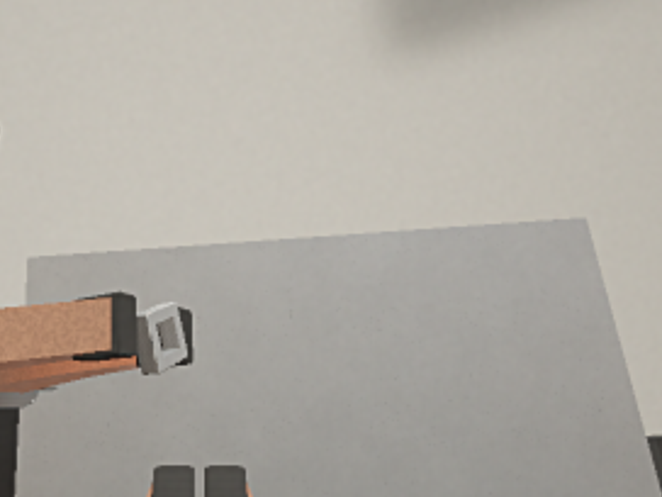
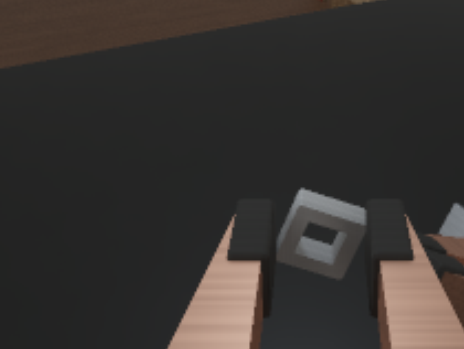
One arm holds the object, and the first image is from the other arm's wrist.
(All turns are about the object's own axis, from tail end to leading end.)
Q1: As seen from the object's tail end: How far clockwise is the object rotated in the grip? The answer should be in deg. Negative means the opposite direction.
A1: 21.1
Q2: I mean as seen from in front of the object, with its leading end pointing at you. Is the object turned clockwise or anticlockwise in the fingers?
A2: anticlockwise
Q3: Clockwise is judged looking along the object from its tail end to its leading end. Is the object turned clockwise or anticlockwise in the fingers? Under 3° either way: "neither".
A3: clockwise
